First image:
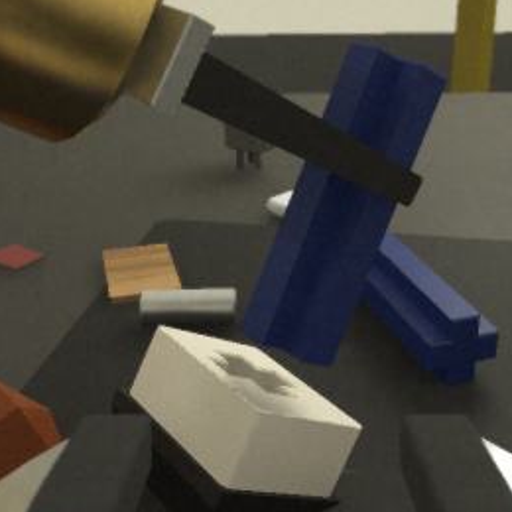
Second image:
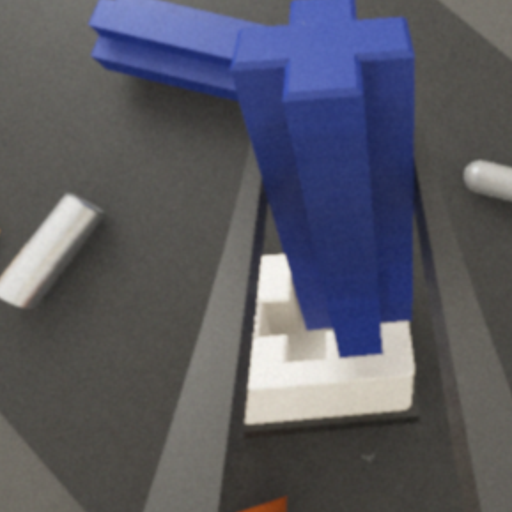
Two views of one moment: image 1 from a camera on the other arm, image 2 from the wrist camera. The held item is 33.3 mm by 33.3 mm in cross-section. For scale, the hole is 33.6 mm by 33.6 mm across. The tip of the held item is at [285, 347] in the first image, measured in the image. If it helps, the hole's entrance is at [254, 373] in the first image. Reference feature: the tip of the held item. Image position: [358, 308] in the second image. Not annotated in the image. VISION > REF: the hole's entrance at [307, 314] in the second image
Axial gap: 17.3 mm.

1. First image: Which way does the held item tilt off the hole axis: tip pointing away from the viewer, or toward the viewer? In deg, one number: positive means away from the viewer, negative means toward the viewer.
-1
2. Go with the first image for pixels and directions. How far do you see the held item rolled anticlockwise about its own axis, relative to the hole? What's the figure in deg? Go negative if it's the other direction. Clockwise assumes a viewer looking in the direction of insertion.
0
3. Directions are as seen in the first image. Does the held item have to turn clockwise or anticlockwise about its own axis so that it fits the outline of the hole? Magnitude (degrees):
0 degrees
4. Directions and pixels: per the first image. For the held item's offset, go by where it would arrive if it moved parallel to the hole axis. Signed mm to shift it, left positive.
6 mm
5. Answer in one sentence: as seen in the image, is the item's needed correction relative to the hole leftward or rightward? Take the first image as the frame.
Its needed correction is leftward.
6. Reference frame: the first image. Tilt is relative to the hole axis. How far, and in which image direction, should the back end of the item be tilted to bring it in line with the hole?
3° to the right
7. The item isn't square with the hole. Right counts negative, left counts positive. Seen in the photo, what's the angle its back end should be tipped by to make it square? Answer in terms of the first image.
-3°
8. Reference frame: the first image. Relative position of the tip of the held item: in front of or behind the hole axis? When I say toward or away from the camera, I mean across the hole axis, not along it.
in front
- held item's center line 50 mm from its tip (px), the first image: [340, 210]
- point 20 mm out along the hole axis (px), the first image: [276, 323]
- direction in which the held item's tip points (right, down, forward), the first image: [-0.36, 0.92, 0.11]
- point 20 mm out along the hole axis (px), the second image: [301, 283]
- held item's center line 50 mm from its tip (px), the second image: [345, 211]
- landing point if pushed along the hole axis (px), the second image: [360, 334]
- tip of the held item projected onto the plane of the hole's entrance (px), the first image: [265, 392]
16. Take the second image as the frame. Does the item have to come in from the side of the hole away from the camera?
No
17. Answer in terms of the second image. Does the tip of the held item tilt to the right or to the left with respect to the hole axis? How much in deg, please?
right, 2 degrees
